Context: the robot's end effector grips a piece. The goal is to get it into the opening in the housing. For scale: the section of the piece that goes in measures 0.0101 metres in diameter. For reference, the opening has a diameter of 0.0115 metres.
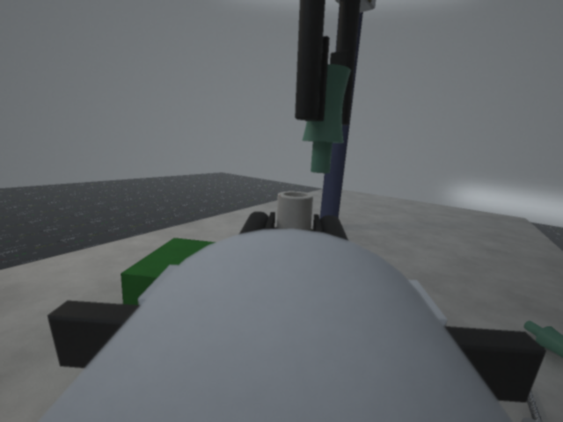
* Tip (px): (320, 172)
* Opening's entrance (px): (295, 194)
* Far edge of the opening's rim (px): (296, 192)
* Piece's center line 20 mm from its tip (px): (323, 133)
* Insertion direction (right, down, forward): [-0.04, 0.97, 0.23]
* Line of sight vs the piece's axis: 85°
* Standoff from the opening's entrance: 0.0090 m
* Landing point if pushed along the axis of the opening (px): (318, 189)
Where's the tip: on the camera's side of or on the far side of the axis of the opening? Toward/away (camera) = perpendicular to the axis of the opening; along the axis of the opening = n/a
Far side
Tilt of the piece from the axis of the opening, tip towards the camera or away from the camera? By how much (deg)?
Towards, 1°
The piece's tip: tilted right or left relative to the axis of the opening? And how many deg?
0°
